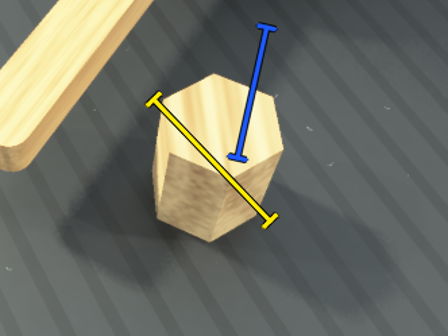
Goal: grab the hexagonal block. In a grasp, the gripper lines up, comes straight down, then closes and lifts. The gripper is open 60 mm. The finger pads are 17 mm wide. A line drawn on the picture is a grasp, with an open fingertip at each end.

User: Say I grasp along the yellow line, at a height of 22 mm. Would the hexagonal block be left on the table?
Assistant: No.
